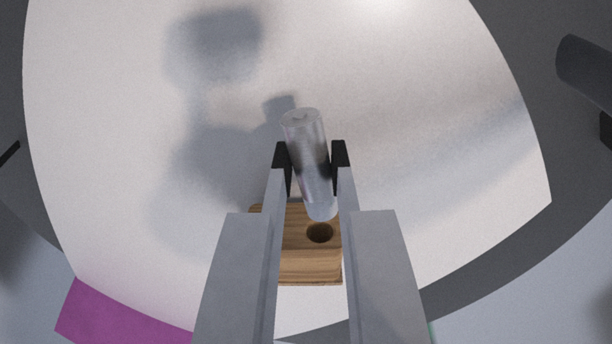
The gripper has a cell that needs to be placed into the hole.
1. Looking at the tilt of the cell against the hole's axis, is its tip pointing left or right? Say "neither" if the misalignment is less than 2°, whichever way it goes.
Right
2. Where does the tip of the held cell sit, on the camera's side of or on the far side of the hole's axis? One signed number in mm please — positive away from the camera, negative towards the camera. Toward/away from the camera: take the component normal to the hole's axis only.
-11.0
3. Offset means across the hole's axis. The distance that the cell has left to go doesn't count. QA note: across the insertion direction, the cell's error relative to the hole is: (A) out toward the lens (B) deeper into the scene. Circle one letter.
A
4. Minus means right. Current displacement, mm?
-2.1 mm
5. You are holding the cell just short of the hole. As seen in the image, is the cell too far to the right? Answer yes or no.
Yes
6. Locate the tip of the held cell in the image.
[322, 209]
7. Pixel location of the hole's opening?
[319, 230]
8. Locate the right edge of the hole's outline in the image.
[333, 230]
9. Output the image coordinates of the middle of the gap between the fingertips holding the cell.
[311, 155]
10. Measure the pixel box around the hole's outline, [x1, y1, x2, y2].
[306, 220, 333, 241]
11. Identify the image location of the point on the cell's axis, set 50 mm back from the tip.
[307, 148]
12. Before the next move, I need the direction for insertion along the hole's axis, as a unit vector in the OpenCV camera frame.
[0.03, 0.77, 0.64]
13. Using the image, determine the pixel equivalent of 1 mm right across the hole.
1.2
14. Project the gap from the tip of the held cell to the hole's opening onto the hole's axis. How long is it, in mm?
37.6 mm
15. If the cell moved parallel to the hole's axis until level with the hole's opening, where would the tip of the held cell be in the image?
[322, 241]
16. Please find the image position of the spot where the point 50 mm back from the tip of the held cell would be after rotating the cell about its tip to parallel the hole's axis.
[323, 146]
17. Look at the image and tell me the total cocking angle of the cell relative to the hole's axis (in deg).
9°
